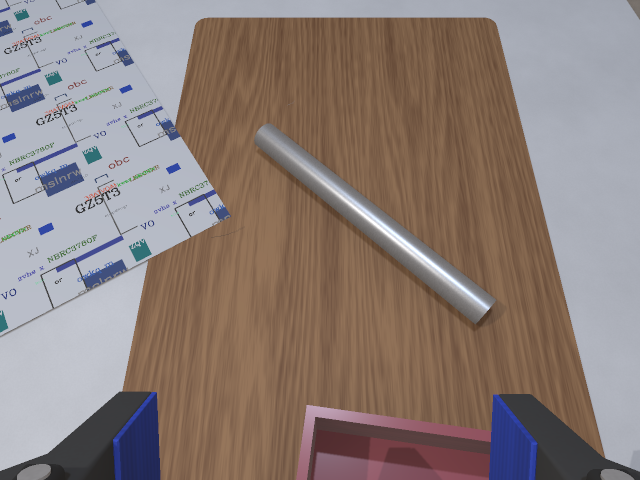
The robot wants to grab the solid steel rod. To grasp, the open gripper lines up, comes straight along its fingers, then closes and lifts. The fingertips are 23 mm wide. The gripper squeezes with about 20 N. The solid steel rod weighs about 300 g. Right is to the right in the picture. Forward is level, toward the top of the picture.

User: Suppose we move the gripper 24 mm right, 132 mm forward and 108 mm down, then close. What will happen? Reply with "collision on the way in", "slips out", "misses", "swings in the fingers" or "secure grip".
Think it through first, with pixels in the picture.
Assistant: Open fingertips: (297, 206) and (433, 206)
Their height above the table: 18 mm
Way in: clear.
The fingers overlap it by 7 mm from their tips.
They meet a corner or a slope.
That's too steep for friction to hold.
Answer: slips out

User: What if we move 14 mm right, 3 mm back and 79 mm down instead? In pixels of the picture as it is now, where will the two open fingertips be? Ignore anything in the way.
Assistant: (260, 467) and (464, 469)
